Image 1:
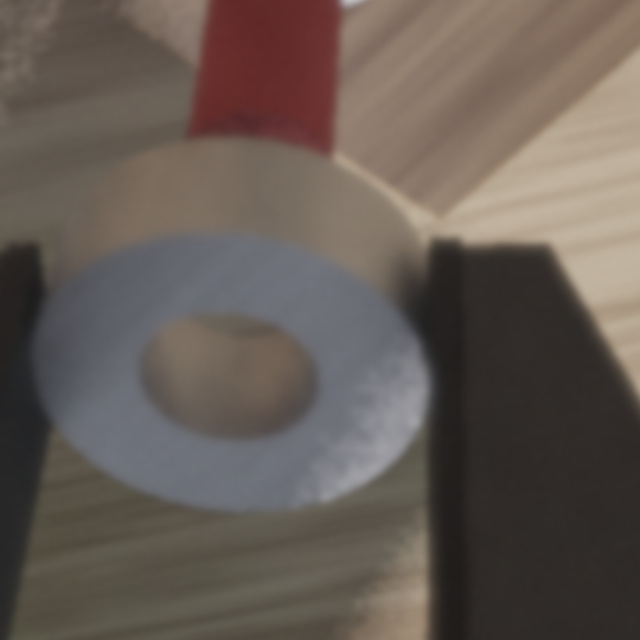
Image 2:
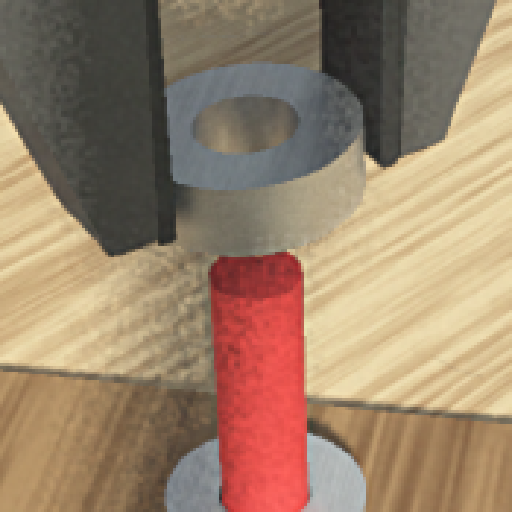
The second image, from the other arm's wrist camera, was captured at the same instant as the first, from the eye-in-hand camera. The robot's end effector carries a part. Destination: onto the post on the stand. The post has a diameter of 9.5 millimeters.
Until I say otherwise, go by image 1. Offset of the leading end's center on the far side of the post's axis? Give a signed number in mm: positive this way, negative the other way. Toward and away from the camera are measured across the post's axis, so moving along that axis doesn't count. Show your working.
Image 1: leading end at (245, 276), post at (258, 168)
Image 2: leading end at (251, 191), post at (255, 272)
Let g be the gap along the axis, d the offset away from image 1's camera, and s the offset to the right in image 1
s ≈ 0.0 mm
In image 1 it looks 6.2 mm out along the axis: 0.69 g + 0.73 d = 6.2
In image 2 it looks 7.8 mm out along the axis: 0.82 g - 0.53 d + 0.19 s = 7.8
Solving: g = 9.3 mm, d = -0.3 mm
=> -0.3
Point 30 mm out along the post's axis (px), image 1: (213, 588)
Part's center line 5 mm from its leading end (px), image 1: (234, 342)
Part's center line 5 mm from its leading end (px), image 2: (247, 147)
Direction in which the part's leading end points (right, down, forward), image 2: [0.11, 0.73, 0.68]
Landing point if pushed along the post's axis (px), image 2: (254, 271)
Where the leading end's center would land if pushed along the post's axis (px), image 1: (257, 165)
